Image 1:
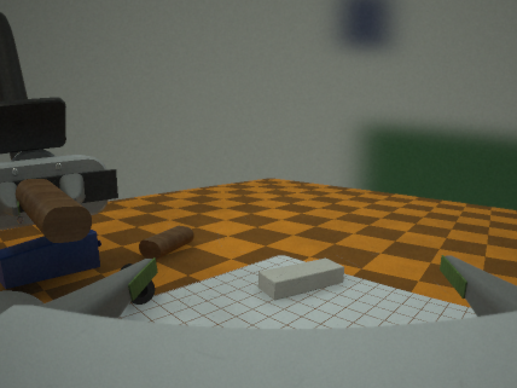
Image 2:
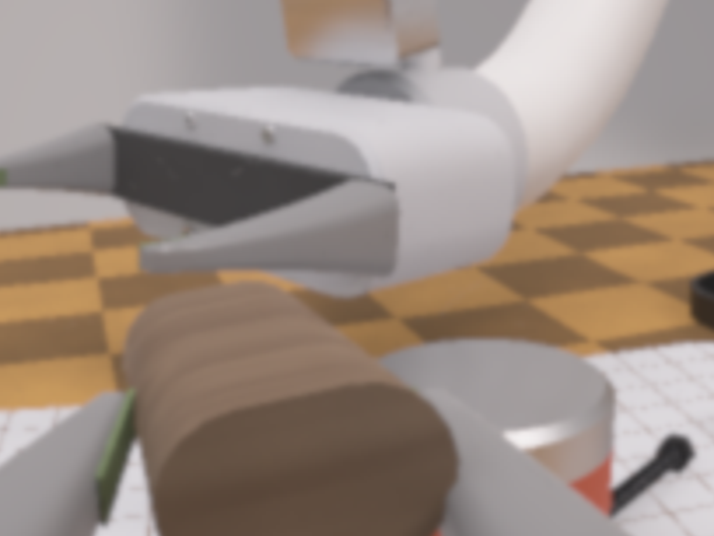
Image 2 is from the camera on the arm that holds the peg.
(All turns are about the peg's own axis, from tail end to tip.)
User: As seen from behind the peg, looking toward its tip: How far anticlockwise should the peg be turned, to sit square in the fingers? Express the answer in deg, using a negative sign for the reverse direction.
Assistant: -9
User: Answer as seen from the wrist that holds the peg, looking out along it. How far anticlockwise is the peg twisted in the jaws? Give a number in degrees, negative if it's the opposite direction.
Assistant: 9
